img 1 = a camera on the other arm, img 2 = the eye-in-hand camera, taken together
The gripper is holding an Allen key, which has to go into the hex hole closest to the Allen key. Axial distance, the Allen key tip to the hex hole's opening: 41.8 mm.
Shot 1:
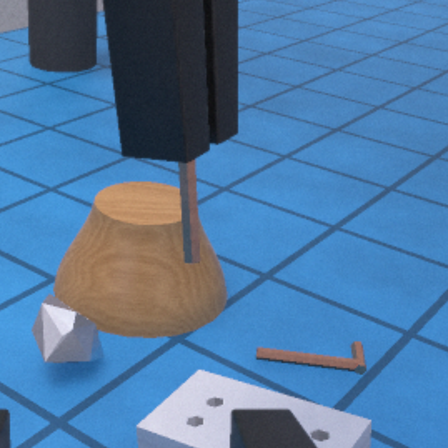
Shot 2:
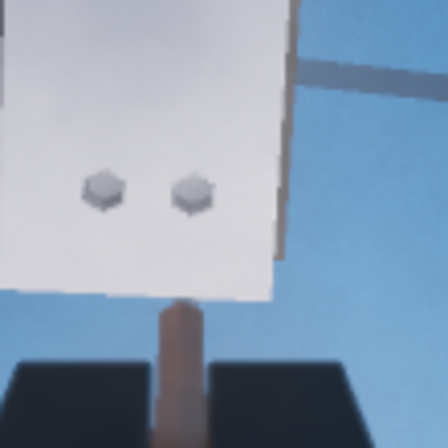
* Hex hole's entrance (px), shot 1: (195, 420)
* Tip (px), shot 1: (192, 260)
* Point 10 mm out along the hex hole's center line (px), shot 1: (193, 385)
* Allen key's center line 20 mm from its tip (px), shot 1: (187, 172)
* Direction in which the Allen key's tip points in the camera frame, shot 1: [0.09, 0.90, 0.43]
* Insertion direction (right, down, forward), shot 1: [0.09, 0.90, 0.43]
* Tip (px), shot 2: (181, 322)
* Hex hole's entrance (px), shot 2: (193, 195)
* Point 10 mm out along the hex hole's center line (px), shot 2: (193, 223)
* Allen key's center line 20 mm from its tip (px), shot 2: (180, 418)
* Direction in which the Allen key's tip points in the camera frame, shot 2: [0.00, -0.20, 0.98]
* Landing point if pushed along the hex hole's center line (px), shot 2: (183, 185)
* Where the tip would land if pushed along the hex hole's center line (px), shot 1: (201, 419)
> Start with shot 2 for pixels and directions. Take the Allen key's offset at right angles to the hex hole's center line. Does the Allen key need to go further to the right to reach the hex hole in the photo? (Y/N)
Y
